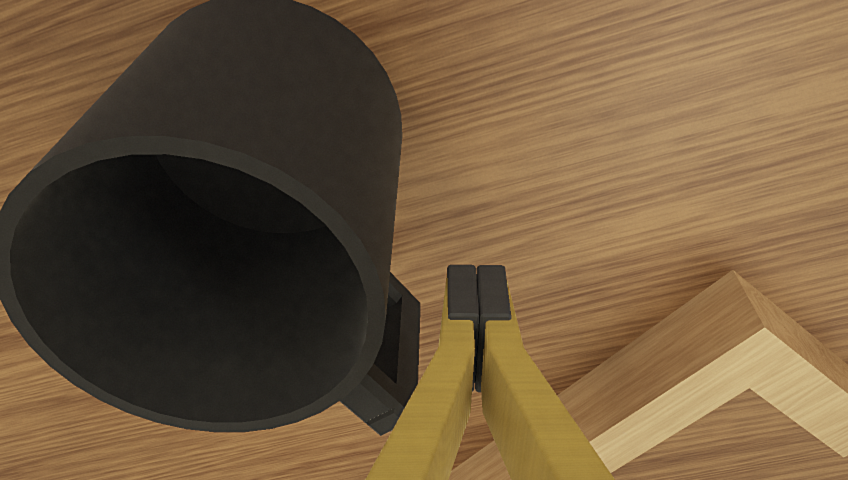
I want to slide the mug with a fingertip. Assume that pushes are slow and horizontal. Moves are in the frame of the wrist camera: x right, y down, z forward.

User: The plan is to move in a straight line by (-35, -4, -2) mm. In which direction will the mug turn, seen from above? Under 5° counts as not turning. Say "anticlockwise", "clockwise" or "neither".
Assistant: neither

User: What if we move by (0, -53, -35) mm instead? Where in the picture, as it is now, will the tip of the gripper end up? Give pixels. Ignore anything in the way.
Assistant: (487, 33)

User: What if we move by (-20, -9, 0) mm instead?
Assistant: (389, 266)
